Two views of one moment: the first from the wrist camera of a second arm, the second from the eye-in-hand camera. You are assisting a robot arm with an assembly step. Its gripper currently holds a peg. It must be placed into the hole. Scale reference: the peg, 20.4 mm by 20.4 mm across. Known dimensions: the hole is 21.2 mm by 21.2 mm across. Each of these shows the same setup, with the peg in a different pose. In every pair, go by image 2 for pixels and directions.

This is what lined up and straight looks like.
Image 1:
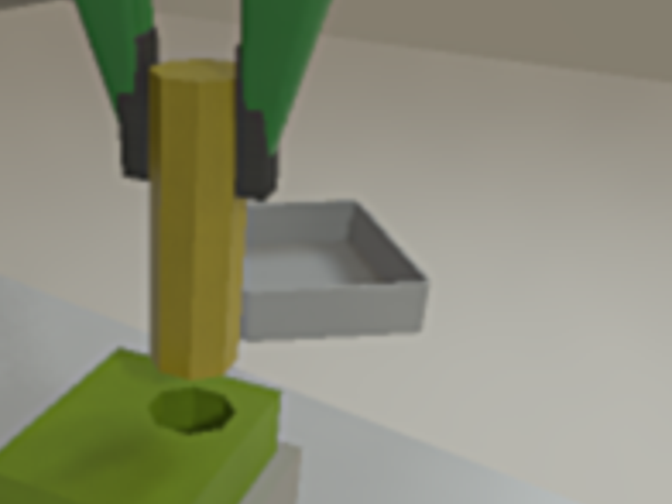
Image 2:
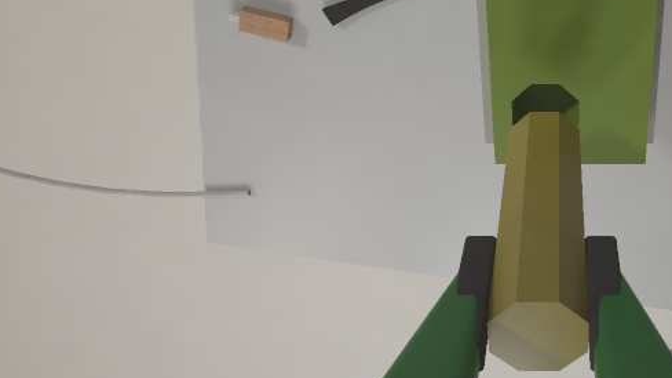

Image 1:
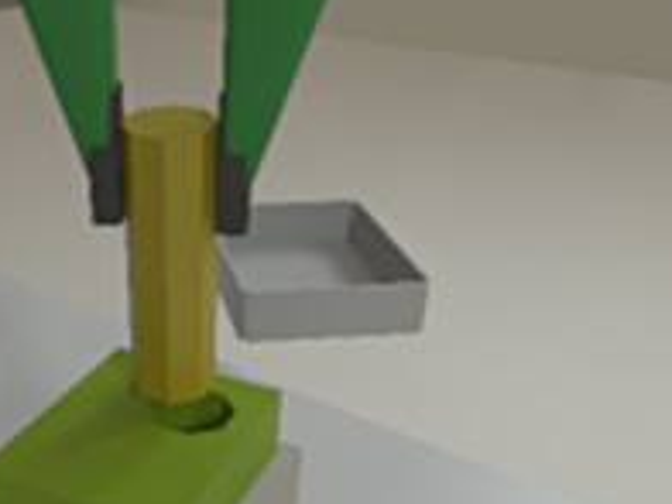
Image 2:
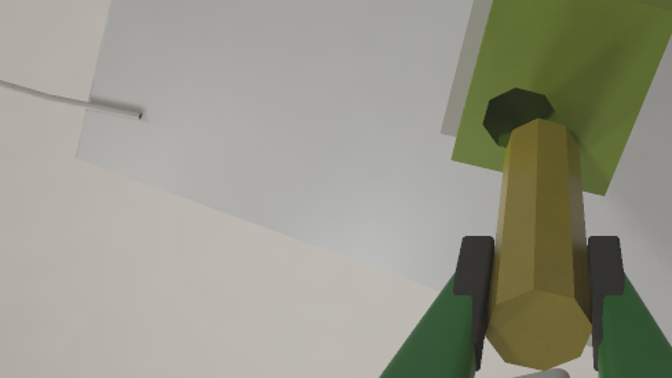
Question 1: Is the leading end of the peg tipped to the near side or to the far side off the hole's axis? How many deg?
far side, 4.2 deg
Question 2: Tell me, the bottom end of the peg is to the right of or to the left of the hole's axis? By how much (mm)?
right, 6.8 mm
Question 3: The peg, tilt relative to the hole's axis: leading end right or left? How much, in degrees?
left, 0.6 deg
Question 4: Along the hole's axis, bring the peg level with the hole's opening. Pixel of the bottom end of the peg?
(542, 143)

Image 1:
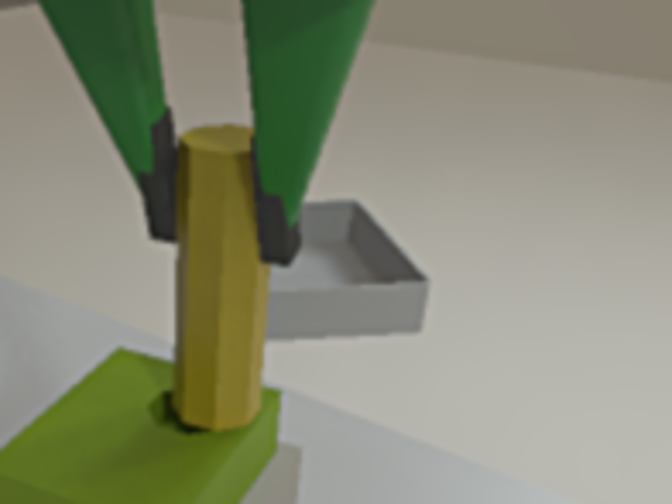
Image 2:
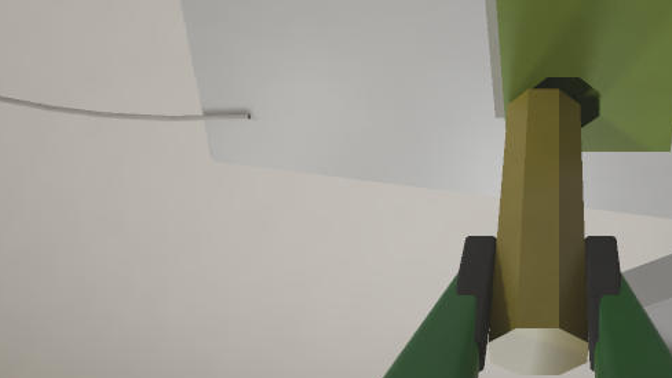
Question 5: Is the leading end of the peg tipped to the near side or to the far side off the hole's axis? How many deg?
0.0 deg
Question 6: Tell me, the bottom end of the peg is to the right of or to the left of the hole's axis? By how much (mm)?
left, 5.3 mm
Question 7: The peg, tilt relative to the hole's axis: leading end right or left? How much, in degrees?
0.0 deg
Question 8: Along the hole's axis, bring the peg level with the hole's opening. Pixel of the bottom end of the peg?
(544, 113)

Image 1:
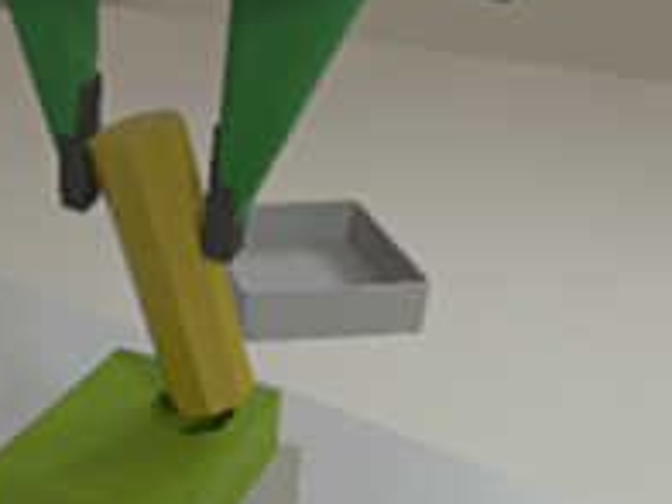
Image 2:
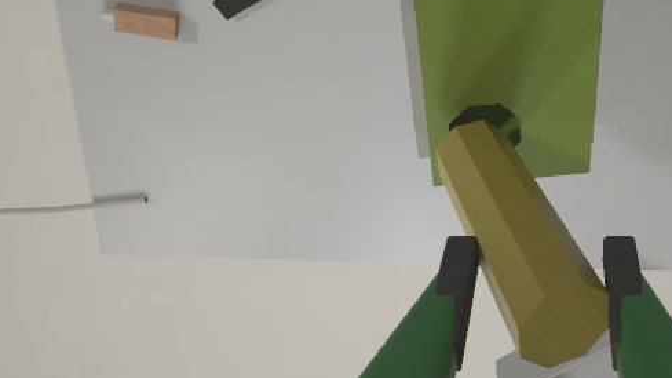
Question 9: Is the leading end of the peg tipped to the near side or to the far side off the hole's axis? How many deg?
far side, 8.1 deg
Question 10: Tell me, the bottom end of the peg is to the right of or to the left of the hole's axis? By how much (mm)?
left, 4.4 mm
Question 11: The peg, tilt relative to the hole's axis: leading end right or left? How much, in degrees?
left, 13.9 deg
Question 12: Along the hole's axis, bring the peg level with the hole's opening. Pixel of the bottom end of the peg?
(471, 140)
